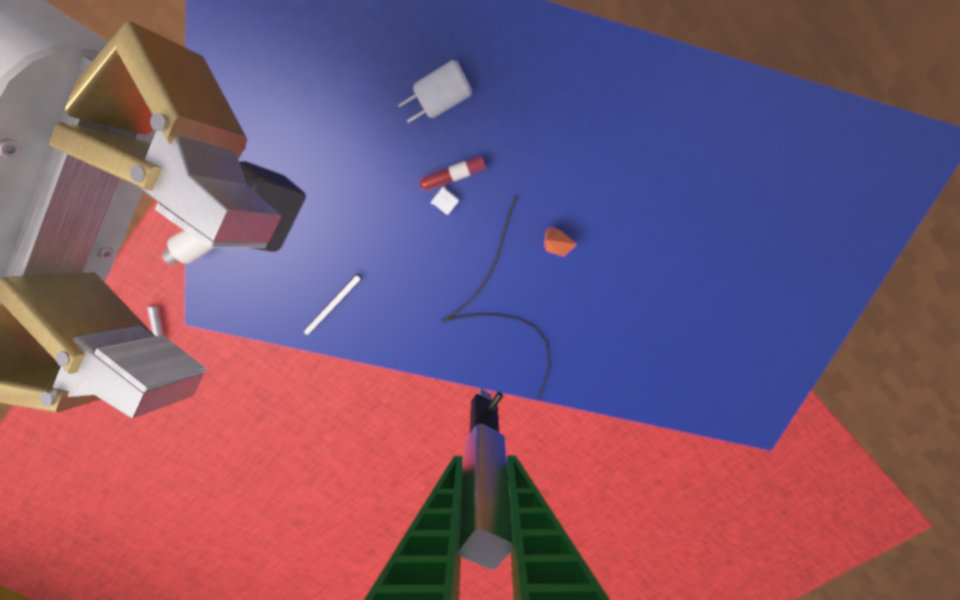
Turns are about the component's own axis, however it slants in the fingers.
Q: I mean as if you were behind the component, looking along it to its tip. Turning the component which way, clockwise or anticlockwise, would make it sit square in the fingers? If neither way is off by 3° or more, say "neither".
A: Anticlockwise

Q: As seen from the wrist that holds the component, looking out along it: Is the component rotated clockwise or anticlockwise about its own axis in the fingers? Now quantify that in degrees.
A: 31° clockwise

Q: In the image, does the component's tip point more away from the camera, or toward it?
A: Away

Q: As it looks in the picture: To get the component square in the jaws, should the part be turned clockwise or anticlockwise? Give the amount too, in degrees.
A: 31° anticlockwise

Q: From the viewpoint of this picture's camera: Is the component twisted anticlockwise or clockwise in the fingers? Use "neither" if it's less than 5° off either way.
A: Clockwise
